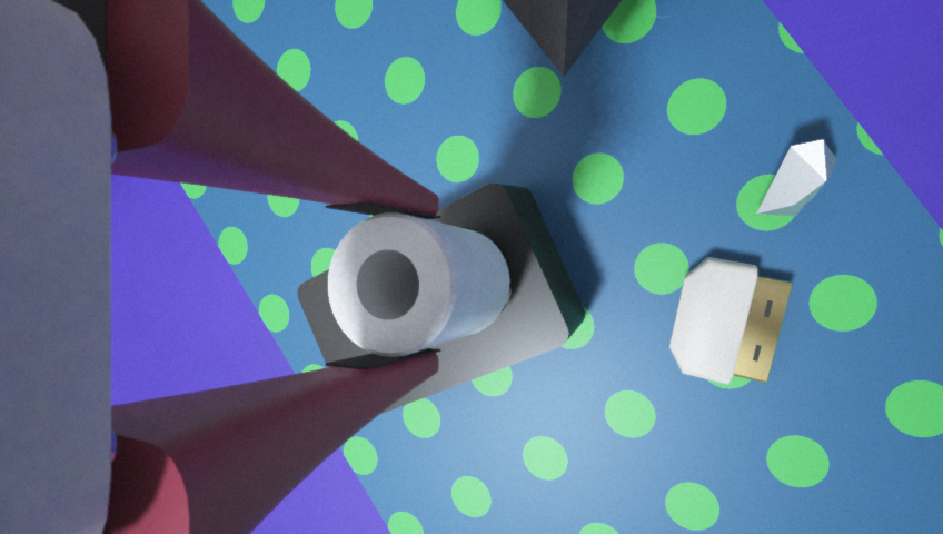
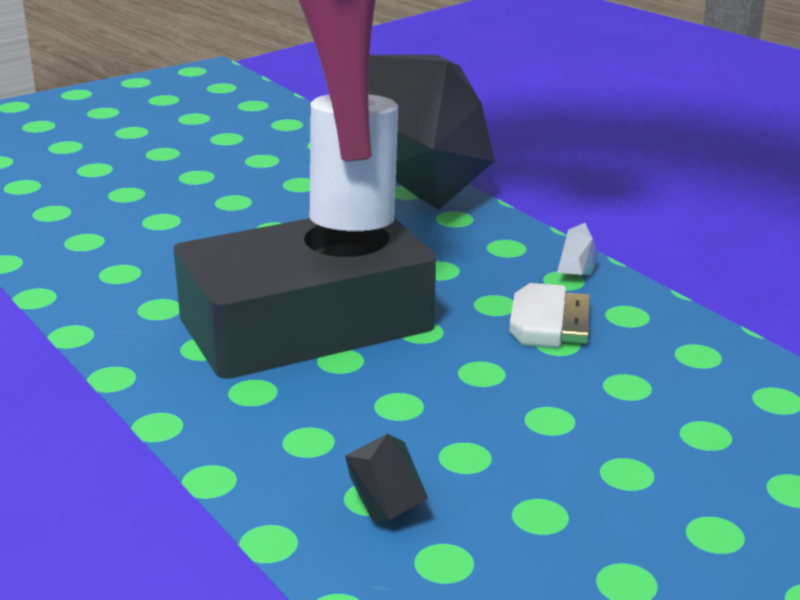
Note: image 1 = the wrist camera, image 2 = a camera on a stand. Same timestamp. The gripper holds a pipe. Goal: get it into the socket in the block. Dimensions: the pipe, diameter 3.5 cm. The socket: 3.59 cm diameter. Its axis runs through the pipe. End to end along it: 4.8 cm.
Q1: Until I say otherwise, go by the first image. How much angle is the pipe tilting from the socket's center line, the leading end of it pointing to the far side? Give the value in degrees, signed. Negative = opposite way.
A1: 4.1
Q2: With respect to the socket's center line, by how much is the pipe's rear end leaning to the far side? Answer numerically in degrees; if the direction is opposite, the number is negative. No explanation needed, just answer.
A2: -4.1
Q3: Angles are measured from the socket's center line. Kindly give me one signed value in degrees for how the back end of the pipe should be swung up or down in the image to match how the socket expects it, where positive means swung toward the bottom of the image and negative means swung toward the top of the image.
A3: +5.9°
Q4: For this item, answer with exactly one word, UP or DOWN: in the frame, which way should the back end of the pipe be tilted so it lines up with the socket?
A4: DOWN
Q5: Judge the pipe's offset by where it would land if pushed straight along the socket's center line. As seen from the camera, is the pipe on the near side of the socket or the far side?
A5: near
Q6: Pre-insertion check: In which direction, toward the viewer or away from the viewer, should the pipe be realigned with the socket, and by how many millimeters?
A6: Away from the viewer, 2.2 mm
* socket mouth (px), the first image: x=462, y=278
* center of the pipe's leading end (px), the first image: x=458, y=282
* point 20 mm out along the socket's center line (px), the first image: x=438, y=286
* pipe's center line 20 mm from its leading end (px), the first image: x=433, y=283
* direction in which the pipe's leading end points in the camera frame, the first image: [0.33, 0.00, 0.95]
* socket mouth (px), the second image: x=346, y=238
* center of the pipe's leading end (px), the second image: x=352, y=217
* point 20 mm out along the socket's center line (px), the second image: x=346, y=194
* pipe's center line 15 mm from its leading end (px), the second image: x=352, y=182
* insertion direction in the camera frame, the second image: [-0.01, 0.88, 0.48]
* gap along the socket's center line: 9.6 mm
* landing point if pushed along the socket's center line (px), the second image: x=352, y=237
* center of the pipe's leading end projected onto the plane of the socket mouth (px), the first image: x=468, y=278
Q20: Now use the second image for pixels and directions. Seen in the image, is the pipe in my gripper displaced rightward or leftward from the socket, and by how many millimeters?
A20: Rightward, 2.3 mm
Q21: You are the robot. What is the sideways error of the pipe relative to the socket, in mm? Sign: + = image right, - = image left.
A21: +2.3 mm
